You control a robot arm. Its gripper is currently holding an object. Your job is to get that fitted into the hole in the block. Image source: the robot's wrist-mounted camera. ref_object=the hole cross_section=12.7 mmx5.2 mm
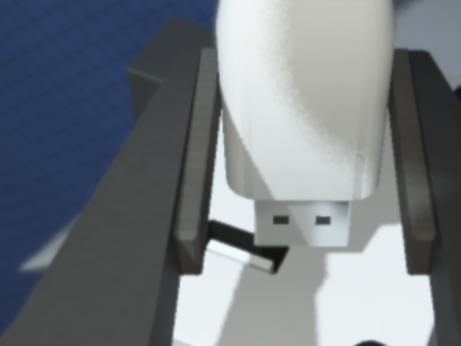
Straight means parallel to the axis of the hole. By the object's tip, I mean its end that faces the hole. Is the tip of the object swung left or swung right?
It's swung left.
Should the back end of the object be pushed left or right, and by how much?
Left, 2°
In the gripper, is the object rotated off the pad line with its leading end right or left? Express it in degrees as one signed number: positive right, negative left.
-1
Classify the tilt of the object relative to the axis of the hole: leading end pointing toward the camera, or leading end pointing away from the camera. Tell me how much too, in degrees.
Away, 1°
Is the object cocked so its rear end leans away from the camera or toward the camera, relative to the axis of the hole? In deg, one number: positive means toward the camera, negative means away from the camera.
+1
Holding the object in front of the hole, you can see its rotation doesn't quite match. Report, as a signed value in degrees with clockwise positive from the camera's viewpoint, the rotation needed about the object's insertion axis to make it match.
+23 degrees
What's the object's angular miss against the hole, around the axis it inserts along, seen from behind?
23 degrees counterclockwise
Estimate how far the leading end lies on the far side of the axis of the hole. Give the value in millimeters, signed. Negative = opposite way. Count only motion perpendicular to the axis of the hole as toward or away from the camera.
-4.2
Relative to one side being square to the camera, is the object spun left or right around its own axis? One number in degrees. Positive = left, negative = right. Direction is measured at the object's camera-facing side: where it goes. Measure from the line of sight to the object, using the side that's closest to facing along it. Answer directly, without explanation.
-1
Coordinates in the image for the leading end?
x=301, y=232
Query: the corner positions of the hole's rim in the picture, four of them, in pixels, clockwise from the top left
x=210, y=217, x=291, y=245, x=275, y=276, x=193, y=246
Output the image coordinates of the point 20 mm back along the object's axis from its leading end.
x=303, y=129
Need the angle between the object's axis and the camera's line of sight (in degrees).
35°
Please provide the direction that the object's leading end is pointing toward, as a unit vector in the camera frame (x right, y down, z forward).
[-0.02, 0.78, 0.63]
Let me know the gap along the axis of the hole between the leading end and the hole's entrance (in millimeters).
7.7 mm
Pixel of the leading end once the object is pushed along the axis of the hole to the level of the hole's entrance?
x=302, y=266
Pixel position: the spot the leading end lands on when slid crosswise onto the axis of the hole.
x=238, y=211
